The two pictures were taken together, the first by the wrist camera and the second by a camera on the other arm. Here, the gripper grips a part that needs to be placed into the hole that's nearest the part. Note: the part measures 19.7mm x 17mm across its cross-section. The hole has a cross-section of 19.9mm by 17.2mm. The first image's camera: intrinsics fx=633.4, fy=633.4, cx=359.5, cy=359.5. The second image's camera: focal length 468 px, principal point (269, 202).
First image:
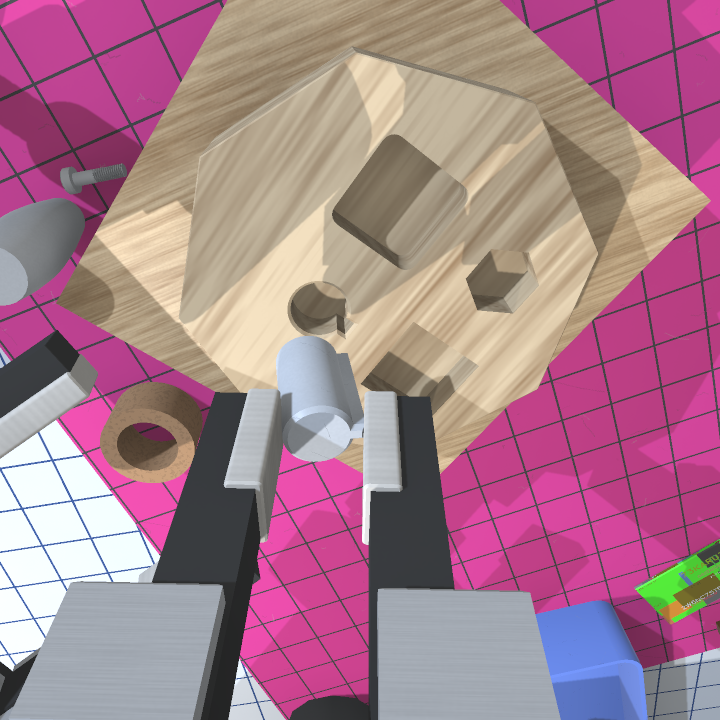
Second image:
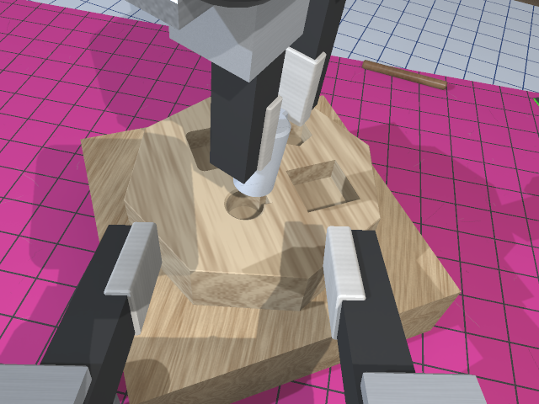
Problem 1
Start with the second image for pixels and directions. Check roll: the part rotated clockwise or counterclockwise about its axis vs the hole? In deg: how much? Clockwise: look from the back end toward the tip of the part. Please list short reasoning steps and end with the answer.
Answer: Across its tip, its midline runs from (238, 174) to (267, 192)
Matched to the hole, that would run from (247, 171) to (259, 196)
So it's rolled about 36° counterclockwise
Final answer: counterclockwise, 36°
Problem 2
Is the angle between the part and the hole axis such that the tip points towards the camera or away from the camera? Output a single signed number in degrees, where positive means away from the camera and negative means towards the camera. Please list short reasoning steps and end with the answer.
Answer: If it were straight, the part would be seen about 42° from end-on
It's seen about 46° from end-on
Its back end leans 46 - 42 = 4° away from the camera, so its tip points towards the camera
Final answer: -4
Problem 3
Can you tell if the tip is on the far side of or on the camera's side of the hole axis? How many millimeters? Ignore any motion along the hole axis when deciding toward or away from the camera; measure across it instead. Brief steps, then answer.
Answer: The second image: tip at (253, 183), hole at (245, 203)
The first image: tip at (306, 360), hole at (319, 310)
Let g be the gap along the axis, d the offset away from the second image's camera, and s the offset to the right in the second image
s ≈ 2.9 mm
In the second image it looks 8.3 mm out along the axis: 0.64 g + 0.77 d - 0.01 s = 8.3
In the first image it looks 13.6 mm out along the axis: 0.42 g - 0.5 d + 0.76 s = 13.6
Solving: g = 20.1 mm, d = -5.9 mm
Final answer: camera's side, 5.9 mm
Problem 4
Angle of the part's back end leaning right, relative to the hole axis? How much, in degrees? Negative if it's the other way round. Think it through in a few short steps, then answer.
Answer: Tip at (253, 183)
10 mm back along its center line: (257, 166)
If it were straight, that would be at (254, 166)
The difference has a component of 3.0 px right
At about 2.52 px/mm, that's 3.0 / 2.52 = 1.2 mm
Its back end leans asin(1.2 / 10) = 7° that way, so its tip points left
Final answer: 7
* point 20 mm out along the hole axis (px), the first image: (319, 341)
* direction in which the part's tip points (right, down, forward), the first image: [-0.16, -0.55, 0.82]
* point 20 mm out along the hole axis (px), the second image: (246, 173)
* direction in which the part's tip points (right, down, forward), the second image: [-0.20, 0.66, 0.72]
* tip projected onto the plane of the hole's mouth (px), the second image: (250, 214)
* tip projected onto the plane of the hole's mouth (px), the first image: (307, 327)
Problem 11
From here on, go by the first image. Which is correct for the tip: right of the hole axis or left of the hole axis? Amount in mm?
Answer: left, 3.3 mm
